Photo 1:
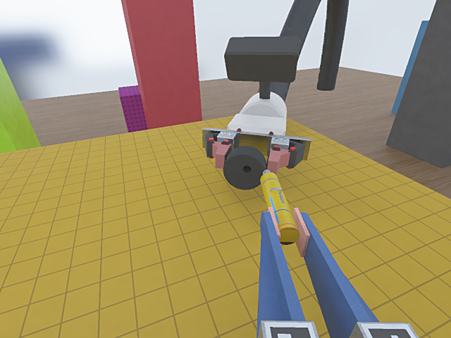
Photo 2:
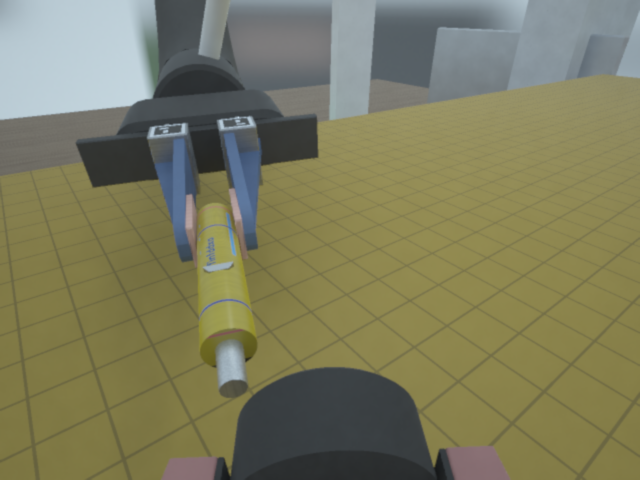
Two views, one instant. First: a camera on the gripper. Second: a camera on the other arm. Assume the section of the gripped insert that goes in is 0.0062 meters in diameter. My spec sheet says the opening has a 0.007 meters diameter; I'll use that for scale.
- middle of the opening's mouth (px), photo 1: [247, 169]
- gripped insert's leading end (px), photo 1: [266, 172]
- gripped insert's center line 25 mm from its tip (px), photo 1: [272, 189]
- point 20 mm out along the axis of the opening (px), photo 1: [243, 181]
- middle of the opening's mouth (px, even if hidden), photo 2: [313, 410]
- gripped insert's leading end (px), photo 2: [233, 388]
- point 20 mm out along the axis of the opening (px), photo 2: [310, 335]
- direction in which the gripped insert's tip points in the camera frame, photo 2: [0.27, 0.53, -0.81]
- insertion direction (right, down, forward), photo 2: [0.06, 0.55, -0.83]
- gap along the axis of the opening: 5.1 mm
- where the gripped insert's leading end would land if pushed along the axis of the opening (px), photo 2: [230, 411]
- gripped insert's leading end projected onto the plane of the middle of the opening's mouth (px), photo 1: [266, 170]
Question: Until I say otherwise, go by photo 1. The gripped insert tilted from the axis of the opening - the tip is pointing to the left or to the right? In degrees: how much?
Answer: left, 12 degrees
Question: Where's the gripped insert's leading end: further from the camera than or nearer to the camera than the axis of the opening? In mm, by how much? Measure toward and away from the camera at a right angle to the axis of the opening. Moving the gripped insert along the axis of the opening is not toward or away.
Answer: nearer, 3.0 mm
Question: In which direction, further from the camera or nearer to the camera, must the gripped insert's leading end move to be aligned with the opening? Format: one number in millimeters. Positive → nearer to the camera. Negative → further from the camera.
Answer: -3.0
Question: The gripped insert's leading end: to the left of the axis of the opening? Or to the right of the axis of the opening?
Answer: right
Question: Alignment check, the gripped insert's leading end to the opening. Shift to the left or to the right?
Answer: left
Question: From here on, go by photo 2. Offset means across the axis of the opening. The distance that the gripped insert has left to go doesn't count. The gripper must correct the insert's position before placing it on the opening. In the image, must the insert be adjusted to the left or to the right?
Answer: To the right
